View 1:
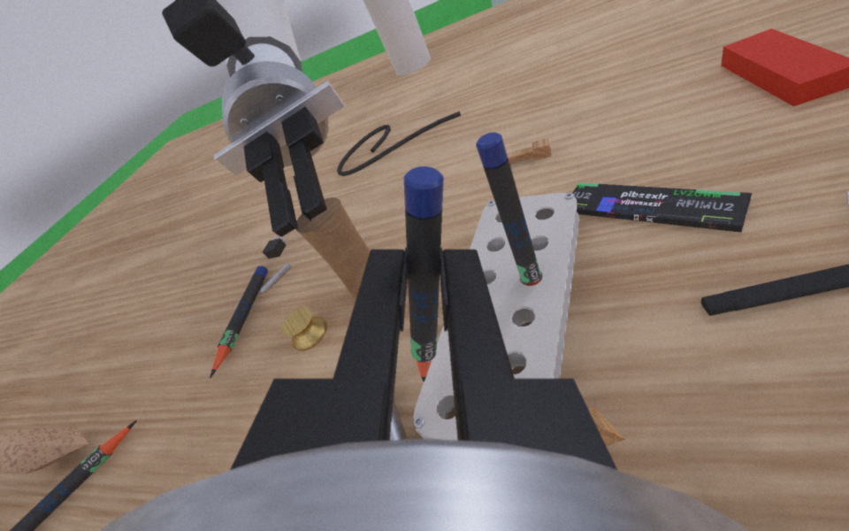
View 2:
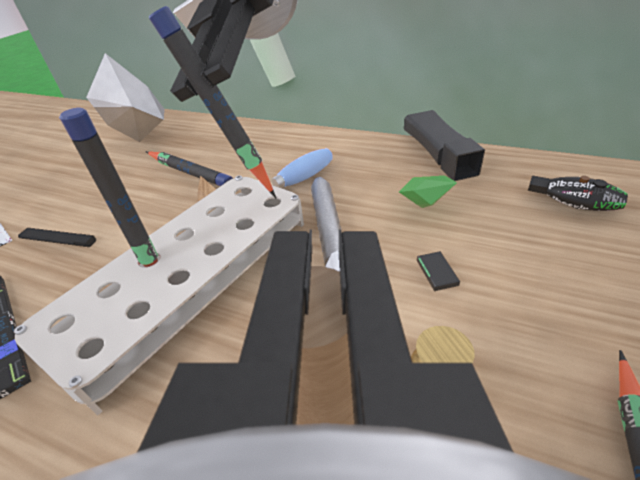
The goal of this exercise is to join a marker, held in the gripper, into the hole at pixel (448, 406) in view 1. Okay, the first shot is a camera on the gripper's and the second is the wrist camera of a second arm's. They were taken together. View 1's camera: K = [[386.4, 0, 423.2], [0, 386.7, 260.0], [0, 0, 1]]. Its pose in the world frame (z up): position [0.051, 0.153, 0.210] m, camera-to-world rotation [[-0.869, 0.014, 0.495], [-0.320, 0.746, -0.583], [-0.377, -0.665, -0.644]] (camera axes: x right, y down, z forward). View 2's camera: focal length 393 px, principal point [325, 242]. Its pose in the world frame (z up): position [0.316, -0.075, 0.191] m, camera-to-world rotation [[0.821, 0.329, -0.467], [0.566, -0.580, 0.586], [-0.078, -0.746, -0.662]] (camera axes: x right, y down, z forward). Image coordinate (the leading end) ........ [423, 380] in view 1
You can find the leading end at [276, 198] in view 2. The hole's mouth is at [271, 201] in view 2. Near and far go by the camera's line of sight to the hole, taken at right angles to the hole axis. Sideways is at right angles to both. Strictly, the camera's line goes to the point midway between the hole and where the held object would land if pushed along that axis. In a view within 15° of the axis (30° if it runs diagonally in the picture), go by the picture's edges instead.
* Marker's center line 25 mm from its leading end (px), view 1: [423, 354]
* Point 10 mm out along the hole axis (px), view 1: [441, 397]
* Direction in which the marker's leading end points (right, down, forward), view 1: [0.00, 0.72, 0.70]
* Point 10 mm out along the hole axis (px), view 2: [269, 190]
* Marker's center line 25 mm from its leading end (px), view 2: [256, 167]
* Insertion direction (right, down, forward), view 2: [0.08, 0.75, 0.66]
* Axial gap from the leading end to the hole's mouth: 11.3 mm
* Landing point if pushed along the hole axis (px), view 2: [278, 211]
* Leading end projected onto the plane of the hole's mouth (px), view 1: [431, 390]
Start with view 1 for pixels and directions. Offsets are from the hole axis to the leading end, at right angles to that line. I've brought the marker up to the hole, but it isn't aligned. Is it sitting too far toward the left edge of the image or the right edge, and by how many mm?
The left edge, 1.5 mm
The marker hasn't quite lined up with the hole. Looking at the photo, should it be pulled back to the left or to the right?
It should be pulled back to the right.
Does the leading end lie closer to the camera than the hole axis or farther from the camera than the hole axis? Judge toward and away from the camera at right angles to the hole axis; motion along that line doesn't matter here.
Farther
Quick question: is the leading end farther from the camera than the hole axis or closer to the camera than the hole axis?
Farther
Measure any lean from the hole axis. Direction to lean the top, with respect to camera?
Away from the camera.
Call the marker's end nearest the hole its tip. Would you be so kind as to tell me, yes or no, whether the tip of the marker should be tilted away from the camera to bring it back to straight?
No
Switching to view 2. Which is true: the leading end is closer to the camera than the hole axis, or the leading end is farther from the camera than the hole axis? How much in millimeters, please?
13.4 mm closer
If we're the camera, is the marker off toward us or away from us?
toward us
